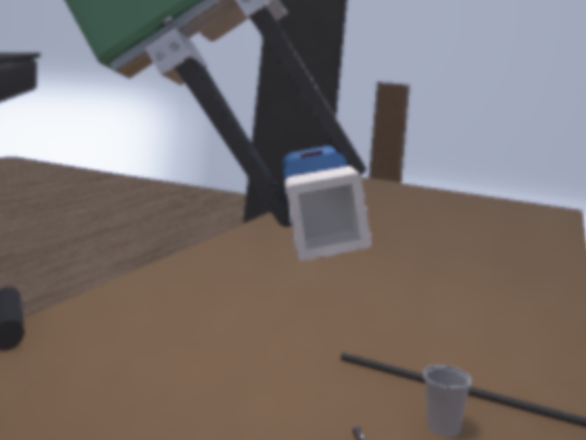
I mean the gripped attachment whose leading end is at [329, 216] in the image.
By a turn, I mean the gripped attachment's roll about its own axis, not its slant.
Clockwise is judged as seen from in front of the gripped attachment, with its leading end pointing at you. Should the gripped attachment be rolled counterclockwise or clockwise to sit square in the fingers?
counterclockwise

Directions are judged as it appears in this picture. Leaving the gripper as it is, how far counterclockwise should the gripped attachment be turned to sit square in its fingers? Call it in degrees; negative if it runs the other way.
+25.9

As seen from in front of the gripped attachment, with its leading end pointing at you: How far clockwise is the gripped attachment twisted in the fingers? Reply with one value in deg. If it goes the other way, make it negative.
+25.9

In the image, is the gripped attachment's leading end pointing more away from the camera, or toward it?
toward
